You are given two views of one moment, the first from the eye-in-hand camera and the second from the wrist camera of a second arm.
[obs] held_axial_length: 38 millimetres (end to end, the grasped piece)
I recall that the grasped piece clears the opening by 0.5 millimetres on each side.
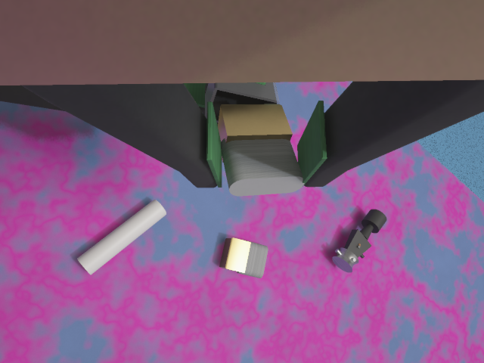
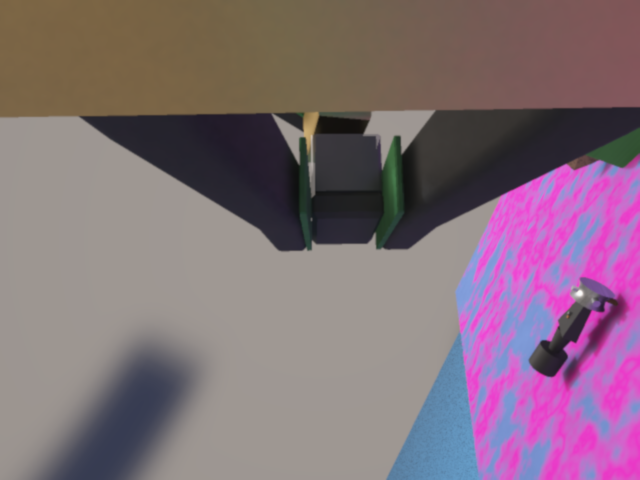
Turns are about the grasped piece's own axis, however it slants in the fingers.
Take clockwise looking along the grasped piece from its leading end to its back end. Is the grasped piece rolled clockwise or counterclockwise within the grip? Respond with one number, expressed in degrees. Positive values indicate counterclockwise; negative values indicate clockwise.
10

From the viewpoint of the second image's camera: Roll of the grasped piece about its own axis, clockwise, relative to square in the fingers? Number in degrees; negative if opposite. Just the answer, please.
-10

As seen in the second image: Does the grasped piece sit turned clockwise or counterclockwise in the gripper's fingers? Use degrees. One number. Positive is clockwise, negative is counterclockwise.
-10
